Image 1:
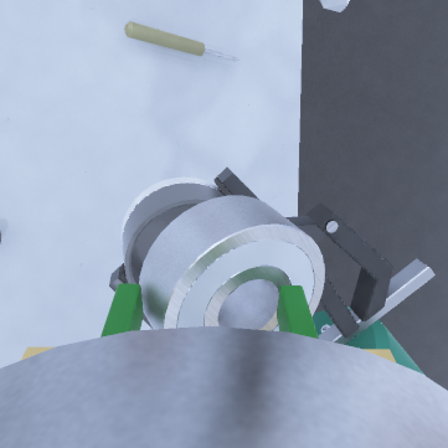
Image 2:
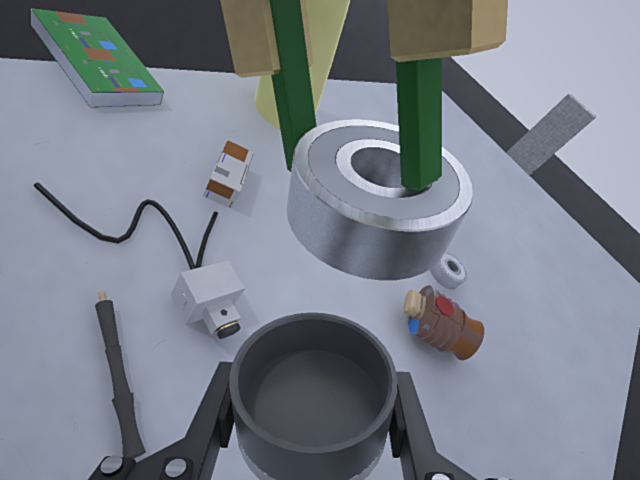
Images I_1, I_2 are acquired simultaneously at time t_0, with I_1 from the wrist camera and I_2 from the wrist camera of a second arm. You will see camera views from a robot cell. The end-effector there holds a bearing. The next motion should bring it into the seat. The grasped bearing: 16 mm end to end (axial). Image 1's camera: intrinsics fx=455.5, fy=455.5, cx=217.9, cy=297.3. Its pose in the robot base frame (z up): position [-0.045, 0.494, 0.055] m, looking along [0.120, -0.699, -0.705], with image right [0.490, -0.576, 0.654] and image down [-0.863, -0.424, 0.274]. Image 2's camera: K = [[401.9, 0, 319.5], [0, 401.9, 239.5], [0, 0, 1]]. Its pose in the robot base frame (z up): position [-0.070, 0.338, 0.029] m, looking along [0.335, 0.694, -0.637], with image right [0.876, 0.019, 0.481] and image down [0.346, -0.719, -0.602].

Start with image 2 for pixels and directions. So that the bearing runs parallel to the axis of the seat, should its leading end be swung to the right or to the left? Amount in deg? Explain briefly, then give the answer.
Leading end at [367, 216]
10 mm back along its center line: [377, 186]
If it were straight, that would be at [371, 181]
The difference has a component of 5.8 px to the right
At about 4.1 px/mm, that's 5.8 / 4.1 = 1.4 mm
Its back end leans asin(1.4 / 10) = 8° that way, so its leading end points to the left
Answer: 8 degrees right

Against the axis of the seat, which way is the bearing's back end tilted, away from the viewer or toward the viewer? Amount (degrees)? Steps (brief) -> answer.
Leading end at [367, 216]
10 mm back along its center line: [377, 186]
If it were straight, that would be at [371, 181]
The difference has a component of 3.3 px toward the viewer
At about 1.77 px/mm, that's 3.3 / 1.77 = 1.9 mm
Its back end leans asin(1.9 / 10) = 11° that way, so its leading end points away from the viewer
Answer: 11 degrees toward

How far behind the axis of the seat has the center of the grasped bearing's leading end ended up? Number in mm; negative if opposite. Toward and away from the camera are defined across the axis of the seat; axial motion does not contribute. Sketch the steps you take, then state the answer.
Image 2: leading end at [367, 216], seat at [313, 370]
Image 1: leading end at [219, 274], seat at [192, 263]
Let g be the gap along the axis, d the offset away from image 2's camera, and s the offset to the right in image 2
s ≈ 11.4 mm
In image 2 it looks 38.7 mm out along the axis: 0.62 g + 0.78 d - 0.06 s = 38.7
In image 1 it looks 5.0 mm out along the axis: 0.5 g - 0.81 d - 0.29 s = 5.0
Solving: g = 43.0 mm, d = 16.3 mm
Answer: +16.3
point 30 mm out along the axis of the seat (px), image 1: [210, 310]
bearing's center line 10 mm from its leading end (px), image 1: [237, 295]
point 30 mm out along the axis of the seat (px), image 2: [316, 291]
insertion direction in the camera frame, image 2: [-0.03, 0.83, 0.55]
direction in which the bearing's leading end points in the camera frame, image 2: [-0.16, 0.70, 0.70]
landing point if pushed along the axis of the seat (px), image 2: [354, 332]
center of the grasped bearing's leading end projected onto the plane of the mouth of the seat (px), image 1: [189, 211]

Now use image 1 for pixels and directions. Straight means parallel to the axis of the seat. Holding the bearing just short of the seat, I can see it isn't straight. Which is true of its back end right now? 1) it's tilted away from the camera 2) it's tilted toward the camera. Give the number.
1

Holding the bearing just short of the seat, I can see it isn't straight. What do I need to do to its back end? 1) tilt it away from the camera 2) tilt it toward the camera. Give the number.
2
